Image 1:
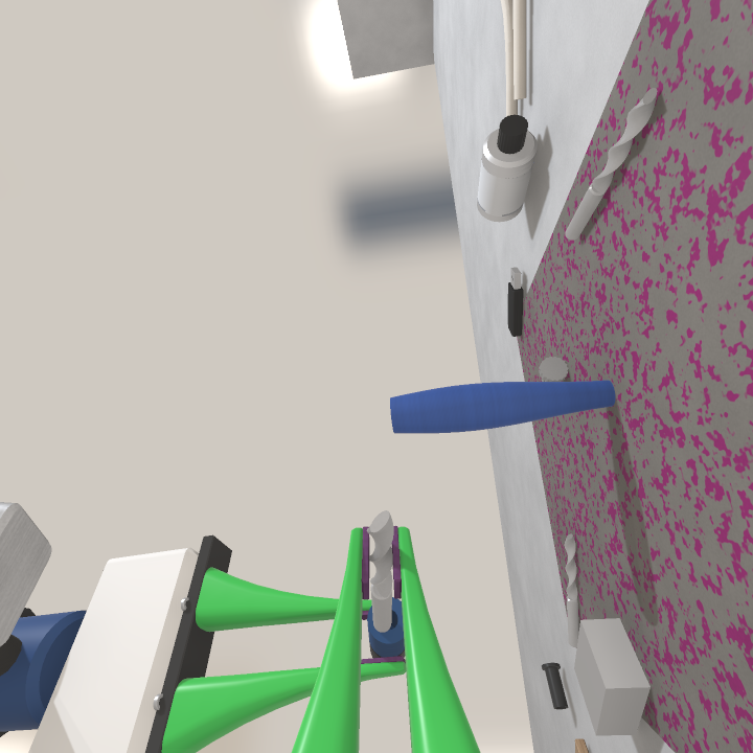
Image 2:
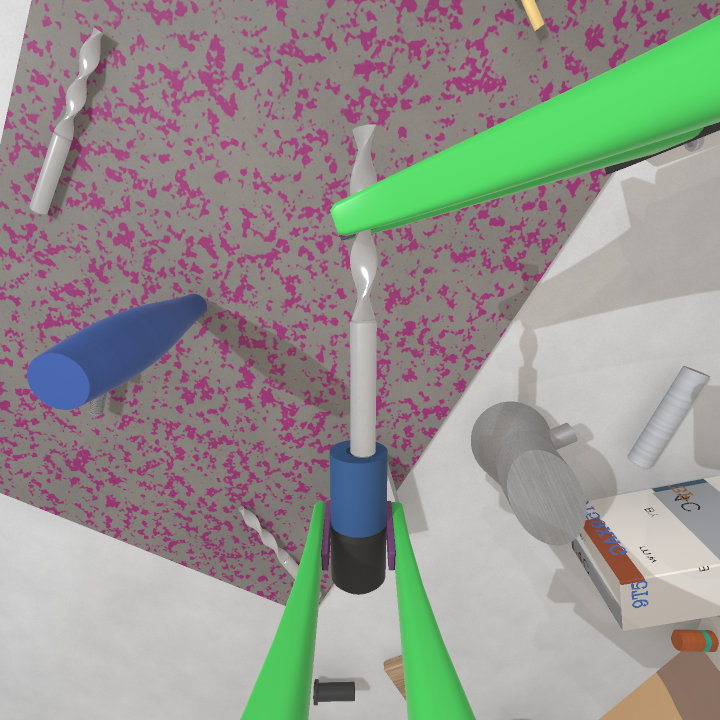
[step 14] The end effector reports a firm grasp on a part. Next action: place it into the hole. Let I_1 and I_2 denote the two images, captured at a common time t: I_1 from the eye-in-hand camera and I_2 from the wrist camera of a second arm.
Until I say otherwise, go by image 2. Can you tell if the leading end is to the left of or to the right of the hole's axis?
right
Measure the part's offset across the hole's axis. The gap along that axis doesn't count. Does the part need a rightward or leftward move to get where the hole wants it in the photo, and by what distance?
Leftward, 1 mm
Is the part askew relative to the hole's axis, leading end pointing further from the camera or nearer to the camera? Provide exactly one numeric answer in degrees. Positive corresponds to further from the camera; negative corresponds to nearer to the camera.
0
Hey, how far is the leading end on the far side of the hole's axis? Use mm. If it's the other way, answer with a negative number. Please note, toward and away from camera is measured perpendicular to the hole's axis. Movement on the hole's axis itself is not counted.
-2
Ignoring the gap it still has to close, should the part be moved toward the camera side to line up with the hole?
No
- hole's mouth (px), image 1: (388, 619)
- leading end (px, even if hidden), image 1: (382, 622)
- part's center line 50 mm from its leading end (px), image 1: (381, 565)
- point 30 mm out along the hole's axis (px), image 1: (389, 588)
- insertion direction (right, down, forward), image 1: [0.02, 0.70, 0.71]
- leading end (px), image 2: (362, 453)
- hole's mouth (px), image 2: (358, 450)
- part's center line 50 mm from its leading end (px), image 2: (363, 247)
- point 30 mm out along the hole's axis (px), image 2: (358, 334)
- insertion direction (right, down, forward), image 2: [0.00, 0.98, 0.20]
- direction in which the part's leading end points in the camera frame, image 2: [0.00, 0.98, 0.20]
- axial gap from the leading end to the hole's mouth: 0 mm
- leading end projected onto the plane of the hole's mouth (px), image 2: (362, 454)
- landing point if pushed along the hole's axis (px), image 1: (382, 622)
